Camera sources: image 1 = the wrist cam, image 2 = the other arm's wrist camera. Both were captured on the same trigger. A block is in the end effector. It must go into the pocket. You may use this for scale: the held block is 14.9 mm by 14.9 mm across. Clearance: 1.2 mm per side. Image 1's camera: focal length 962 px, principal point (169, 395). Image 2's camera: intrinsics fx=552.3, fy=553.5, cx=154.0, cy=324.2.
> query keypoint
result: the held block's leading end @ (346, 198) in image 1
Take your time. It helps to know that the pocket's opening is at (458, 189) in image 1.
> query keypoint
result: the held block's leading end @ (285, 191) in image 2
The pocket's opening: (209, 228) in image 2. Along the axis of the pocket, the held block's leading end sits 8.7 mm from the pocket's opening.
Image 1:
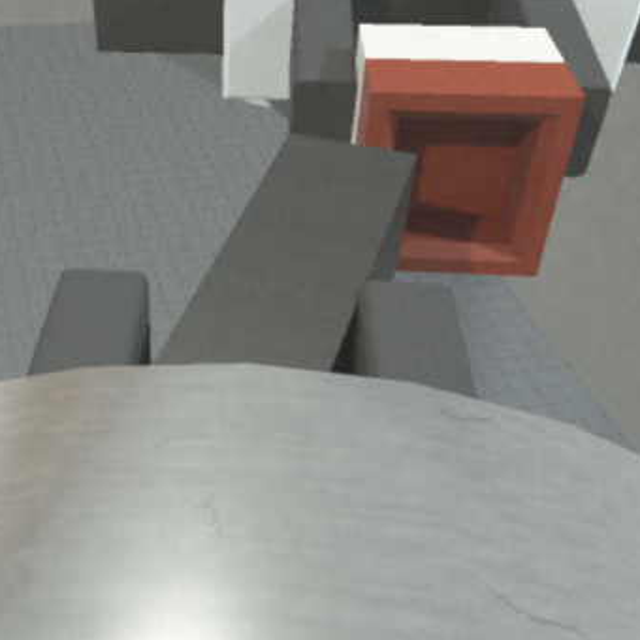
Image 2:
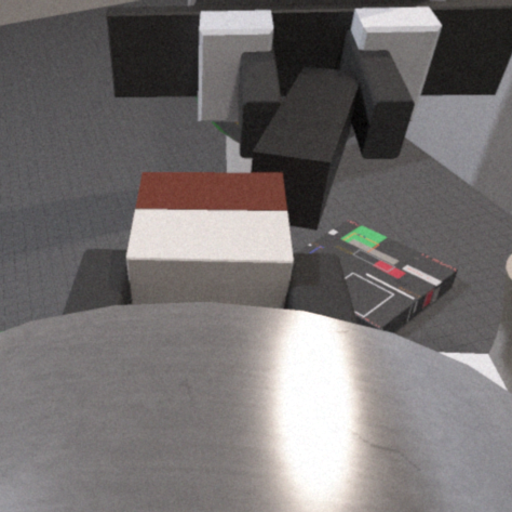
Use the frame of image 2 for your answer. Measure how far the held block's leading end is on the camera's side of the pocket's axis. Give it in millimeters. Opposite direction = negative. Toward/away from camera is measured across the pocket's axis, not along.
+1

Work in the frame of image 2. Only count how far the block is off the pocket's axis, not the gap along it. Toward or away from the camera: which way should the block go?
Away from the camera

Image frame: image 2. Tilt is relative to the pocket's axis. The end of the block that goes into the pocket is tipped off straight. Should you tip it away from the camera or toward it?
away

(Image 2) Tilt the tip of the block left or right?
Right

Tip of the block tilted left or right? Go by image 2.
Left

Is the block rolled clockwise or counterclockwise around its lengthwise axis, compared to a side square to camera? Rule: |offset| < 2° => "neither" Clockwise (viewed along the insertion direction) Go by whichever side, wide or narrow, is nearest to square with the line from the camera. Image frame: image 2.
Clockwise

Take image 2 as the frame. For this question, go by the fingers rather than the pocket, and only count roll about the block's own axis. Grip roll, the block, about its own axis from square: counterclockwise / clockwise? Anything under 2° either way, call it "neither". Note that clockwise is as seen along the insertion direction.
neither

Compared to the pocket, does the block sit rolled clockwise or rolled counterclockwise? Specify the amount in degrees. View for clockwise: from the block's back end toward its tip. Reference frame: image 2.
0°
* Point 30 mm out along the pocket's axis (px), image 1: (497, 326)
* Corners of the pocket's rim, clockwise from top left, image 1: (399, 123), (544, 127), (513, 251), (381, 246)
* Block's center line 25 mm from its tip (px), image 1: (284, 328)
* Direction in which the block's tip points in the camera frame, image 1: [0.37, -0.67, 0.64]
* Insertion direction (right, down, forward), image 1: [0.09, -0.64, 0.77]
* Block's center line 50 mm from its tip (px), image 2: (325, 104)
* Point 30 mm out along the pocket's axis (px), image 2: (212, 149)
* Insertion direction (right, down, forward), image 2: [-0.09, 0.73, -0.67]
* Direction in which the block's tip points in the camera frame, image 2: [-0.37, 0.62, -0.69]
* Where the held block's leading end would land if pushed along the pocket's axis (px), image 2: (289, 218)
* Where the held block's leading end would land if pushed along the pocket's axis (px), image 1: (342, 165)
